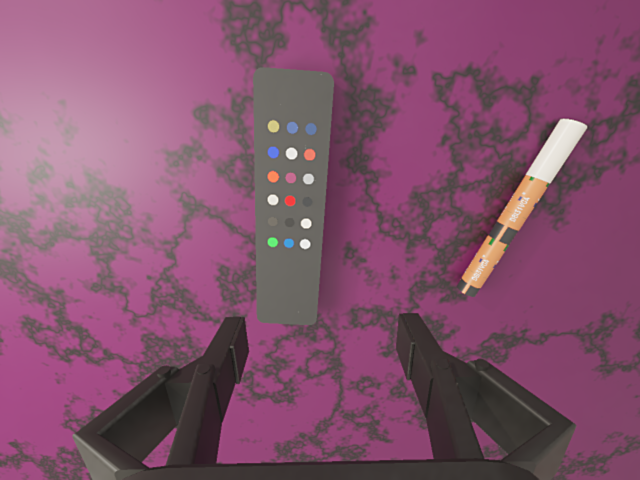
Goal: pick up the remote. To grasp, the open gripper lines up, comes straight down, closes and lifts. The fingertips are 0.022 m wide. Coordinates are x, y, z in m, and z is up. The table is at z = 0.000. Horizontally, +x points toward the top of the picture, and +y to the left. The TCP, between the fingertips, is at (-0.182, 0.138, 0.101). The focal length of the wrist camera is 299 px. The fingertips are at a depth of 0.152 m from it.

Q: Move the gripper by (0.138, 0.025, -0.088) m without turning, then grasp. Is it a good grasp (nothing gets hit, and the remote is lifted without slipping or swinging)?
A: No
